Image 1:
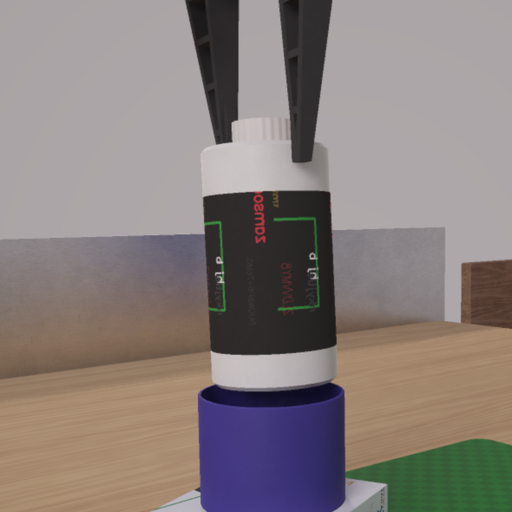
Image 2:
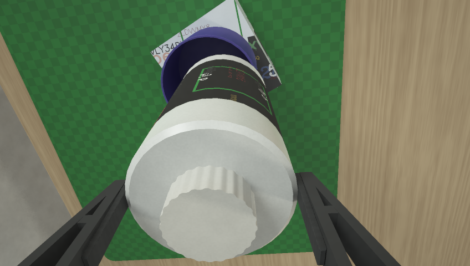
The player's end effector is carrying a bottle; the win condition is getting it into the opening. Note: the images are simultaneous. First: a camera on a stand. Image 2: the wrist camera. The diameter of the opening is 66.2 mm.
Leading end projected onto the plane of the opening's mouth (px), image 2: (223, 96)
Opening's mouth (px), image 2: (209, 86)
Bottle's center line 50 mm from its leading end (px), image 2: (220, 127)
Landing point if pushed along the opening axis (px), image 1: (275, 385)
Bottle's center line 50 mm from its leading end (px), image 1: (270, 278)
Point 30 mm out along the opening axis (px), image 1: (270, 328)
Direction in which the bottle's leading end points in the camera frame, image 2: [0.00, -0.44, 0.90]
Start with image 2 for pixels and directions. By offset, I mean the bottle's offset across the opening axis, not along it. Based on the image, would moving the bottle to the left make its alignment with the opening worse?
No
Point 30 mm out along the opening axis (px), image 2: (202, 100)
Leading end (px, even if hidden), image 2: (223, 97)
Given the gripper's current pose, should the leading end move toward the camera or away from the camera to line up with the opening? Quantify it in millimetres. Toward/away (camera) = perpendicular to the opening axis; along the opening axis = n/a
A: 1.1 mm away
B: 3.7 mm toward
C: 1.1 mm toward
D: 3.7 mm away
B
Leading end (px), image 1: (275, 380)
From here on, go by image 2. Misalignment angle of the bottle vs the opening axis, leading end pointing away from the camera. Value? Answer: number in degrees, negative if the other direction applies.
1
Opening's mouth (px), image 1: (271, 391)
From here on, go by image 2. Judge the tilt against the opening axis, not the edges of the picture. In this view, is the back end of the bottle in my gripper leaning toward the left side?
No
